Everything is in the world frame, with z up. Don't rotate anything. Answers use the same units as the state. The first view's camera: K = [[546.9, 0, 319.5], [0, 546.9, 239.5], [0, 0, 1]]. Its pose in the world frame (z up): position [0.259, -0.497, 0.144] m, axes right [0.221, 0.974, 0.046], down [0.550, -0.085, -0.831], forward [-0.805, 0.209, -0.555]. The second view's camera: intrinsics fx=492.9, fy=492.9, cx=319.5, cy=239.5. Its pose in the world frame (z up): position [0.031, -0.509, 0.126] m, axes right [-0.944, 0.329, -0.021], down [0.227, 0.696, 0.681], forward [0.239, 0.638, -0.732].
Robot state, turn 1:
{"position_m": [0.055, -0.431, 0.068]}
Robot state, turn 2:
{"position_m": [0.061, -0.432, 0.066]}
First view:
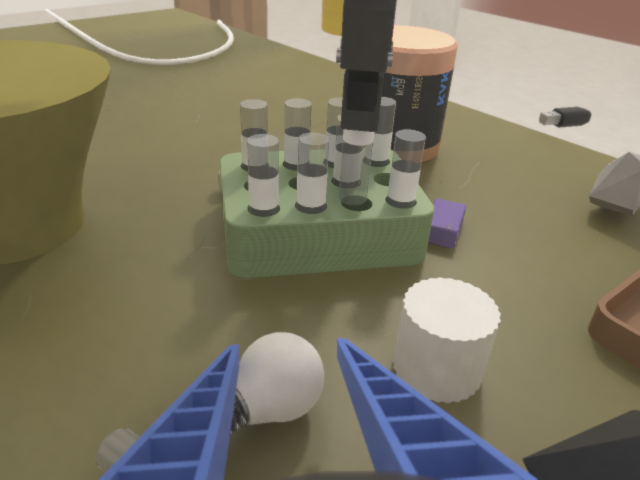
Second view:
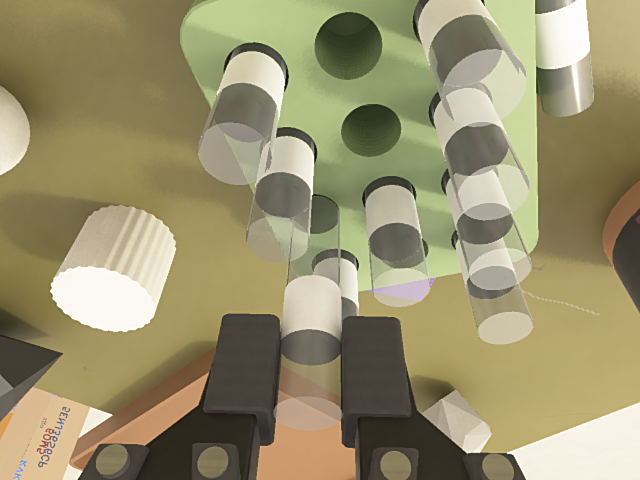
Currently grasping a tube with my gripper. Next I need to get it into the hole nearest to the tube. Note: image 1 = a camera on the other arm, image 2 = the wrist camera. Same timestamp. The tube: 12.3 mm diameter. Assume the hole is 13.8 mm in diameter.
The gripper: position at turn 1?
[0.055, -0.431, 0.068]

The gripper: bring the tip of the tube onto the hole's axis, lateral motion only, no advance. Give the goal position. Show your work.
Now at [0.061, -0.432, 0.066]
Move by [0.001, 0.002, 0.000]
x: 0.061 + 0.001 = 0.062
y: -0.432 + 0.002 = -0.430
z: 0.066 + 0.000 = 0.066
Answer: [0.062, -0.430, 0.066]
